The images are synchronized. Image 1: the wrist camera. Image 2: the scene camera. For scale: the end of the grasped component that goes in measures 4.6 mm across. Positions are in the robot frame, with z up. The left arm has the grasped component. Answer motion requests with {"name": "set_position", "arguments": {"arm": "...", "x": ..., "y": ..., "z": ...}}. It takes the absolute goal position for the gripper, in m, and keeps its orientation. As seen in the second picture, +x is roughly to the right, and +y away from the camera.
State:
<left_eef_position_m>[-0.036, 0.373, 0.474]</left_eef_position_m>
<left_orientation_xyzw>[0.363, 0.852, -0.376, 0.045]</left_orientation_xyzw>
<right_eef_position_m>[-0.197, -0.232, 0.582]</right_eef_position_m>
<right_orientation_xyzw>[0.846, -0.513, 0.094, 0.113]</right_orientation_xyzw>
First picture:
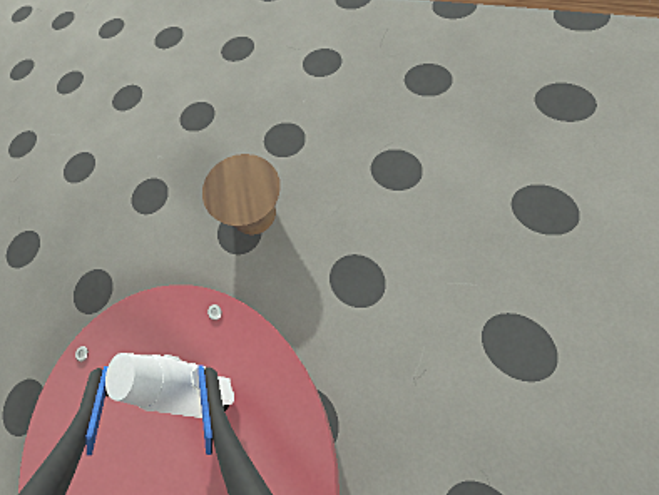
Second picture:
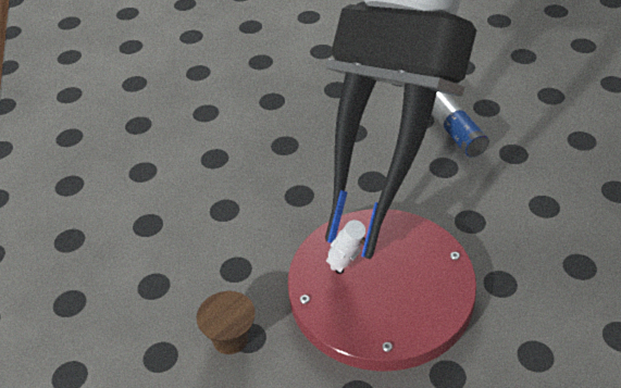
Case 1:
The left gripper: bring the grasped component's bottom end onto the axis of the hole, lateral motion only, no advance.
{"name": "set_position", "arguments": {"arm": "left", "x": -0.033, "y": 0.372, "z": 0.474}}
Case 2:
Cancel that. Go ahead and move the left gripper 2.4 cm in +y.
{"name": "set_position", "arguments": {"arm": "left", "x": -0.036, "y": 0.397, "z": 0.474}}
